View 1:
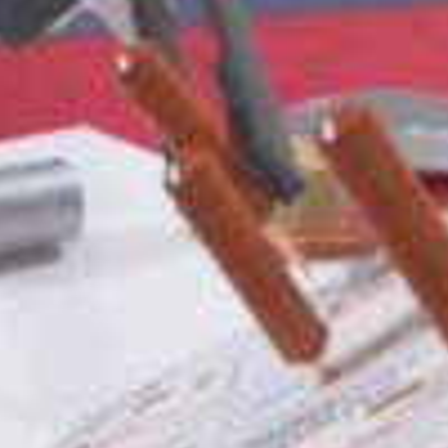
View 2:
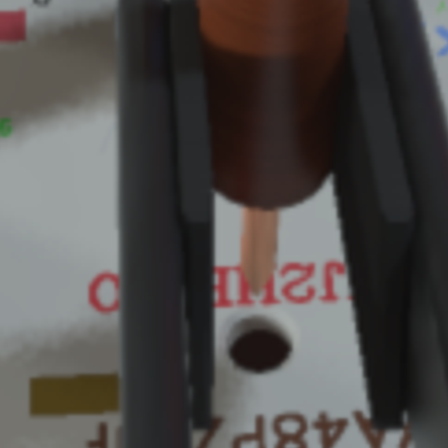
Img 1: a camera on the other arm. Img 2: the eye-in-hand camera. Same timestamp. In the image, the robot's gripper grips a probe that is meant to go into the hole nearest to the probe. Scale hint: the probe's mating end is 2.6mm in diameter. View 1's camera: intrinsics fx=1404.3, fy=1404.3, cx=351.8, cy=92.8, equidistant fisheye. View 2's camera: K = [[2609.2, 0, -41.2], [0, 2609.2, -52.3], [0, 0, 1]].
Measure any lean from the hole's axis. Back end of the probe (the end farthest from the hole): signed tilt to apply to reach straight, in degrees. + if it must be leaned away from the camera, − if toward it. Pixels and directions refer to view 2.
-3°

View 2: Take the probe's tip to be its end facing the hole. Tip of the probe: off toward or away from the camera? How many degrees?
Toward, 3°

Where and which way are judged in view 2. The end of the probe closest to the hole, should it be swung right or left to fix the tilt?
It should be swung right.

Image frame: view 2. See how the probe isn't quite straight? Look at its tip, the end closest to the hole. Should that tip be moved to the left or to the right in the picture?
Right

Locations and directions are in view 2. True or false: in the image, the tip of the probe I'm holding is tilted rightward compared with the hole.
False
